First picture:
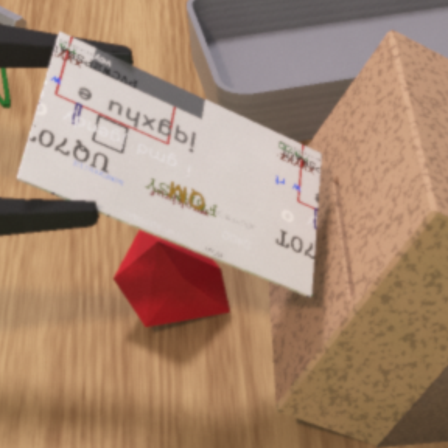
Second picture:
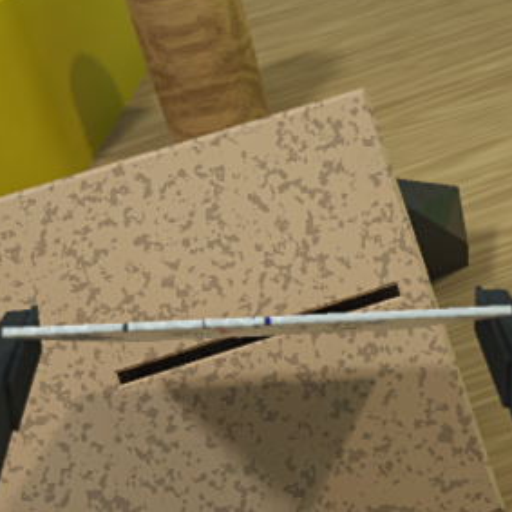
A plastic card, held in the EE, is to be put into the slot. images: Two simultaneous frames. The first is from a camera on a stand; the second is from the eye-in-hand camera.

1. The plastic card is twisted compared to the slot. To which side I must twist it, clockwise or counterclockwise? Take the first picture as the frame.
Counterclockwise
